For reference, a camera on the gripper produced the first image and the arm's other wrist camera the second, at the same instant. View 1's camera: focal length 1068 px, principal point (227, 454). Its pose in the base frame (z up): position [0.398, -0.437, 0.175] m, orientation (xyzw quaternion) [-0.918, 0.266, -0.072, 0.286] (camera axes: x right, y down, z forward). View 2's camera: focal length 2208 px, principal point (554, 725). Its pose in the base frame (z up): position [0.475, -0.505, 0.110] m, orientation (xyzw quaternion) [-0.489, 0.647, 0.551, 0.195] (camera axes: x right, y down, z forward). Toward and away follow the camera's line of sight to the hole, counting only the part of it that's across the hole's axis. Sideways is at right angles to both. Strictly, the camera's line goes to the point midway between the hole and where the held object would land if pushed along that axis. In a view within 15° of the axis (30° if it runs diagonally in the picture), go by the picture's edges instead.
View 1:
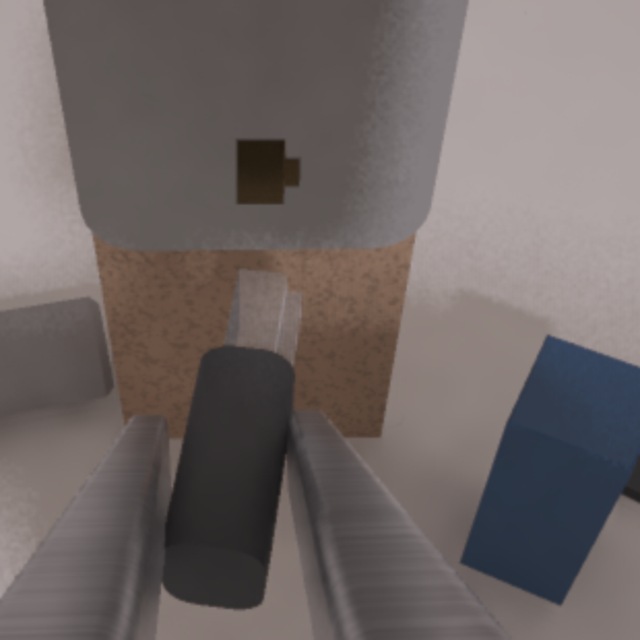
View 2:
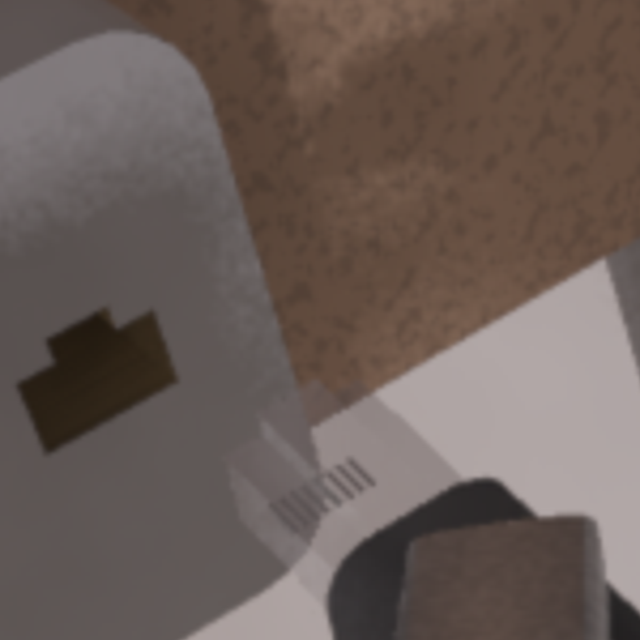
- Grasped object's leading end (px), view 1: (263, 299)
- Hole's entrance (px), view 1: (260, 173)
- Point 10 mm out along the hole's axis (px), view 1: (261, 221)
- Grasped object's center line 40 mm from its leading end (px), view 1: (218, 545)
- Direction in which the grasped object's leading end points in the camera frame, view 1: [0.15, -0.82, 0.55]
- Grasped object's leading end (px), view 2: (297, 447)
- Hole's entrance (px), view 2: (99, 382)
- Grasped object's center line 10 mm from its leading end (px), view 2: (377, 526)
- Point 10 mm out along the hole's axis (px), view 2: (162, 441)
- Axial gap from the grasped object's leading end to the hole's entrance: 18.5 mm
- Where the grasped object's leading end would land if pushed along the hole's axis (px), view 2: (173, 339)
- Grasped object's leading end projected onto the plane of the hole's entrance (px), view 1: (261, 207)

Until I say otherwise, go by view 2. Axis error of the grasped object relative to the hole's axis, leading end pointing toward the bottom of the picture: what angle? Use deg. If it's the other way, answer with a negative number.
-3

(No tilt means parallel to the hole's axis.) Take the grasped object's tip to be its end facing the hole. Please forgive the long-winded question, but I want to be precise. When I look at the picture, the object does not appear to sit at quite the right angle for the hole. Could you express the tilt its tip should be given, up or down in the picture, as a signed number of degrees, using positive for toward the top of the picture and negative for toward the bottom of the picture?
-3°

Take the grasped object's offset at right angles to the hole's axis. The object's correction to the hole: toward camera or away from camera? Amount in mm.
Toward camera, 2.5 mm.

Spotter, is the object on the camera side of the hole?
No

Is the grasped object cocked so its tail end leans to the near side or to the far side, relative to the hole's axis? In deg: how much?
Far side, 8°

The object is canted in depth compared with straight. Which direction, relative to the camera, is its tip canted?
Toward the camera

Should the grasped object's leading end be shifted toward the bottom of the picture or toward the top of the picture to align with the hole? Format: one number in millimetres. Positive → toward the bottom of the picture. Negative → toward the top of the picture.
6.2
